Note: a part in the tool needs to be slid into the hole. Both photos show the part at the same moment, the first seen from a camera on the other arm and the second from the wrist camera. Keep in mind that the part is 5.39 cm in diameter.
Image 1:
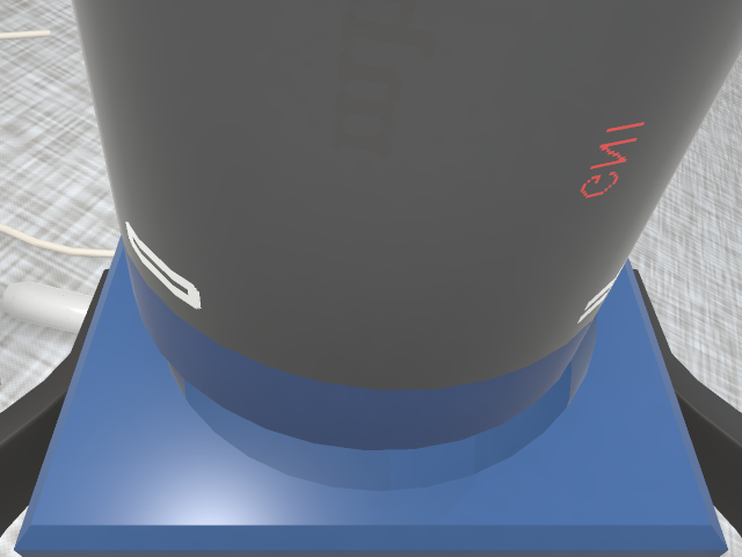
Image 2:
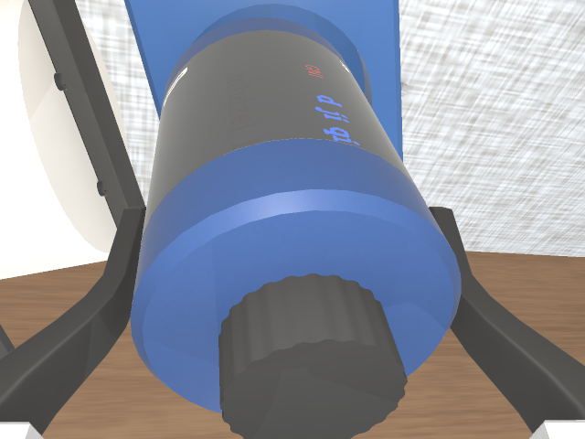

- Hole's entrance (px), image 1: (378, 281)
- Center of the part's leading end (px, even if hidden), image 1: (363, 262)
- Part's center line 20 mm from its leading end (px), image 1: (384, 122)
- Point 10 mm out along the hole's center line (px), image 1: (378, 230)
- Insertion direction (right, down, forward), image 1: [0.00, 0.64, 0.77]
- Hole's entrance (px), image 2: (273, 109)
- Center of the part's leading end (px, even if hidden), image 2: (261, 113)
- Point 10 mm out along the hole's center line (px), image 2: (273, 121)
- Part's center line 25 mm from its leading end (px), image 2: (270, 160)
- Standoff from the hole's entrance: 7 mm
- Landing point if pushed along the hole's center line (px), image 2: (262, 104)
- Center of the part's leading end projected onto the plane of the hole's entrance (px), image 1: (363, 300)
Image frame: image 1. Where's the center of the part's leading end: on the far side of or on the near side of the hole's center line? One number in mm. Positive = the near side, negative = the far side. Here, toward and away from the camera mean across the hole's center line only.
3
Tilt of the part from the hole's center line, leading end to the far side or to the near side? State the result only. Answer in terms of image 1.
Near side
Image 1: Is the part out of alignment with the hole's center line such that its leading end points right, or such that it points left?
Left
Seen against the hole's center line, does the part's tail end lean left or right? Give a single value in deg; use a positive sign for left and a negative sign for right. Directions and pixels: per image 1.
-7
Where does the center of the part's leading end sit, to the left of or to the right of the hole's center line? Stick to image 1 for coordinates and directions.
Left
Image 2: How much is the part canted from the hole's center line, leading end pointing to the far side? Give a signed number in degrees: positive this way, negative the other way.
-6
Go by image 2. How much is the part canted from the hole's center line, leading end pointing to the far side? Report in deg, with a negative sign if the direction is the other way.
-6
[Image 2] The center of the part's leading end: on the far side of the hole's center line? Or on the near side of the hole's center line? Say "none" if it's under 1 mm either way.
Near side
